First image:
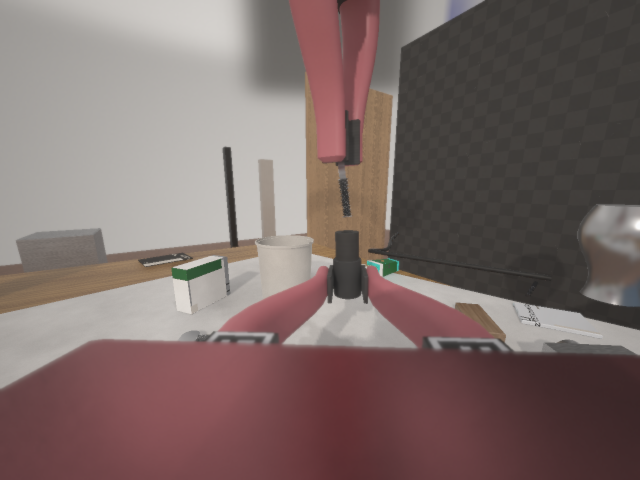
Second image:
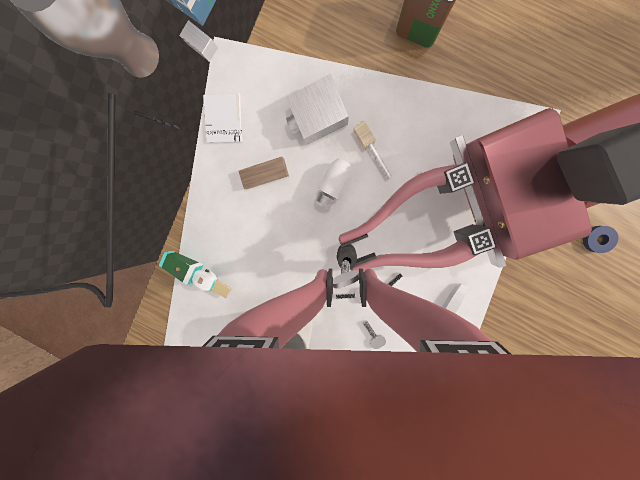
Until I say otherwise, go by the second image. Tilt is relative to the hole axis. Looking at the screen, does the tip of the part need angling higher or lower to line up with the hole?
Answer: Lower

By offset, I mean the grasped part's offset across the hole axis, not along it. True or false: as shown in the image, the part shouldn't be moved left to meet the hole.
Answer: True

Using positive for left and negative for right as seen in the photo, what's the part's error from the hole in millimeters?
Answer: +1.2 mm
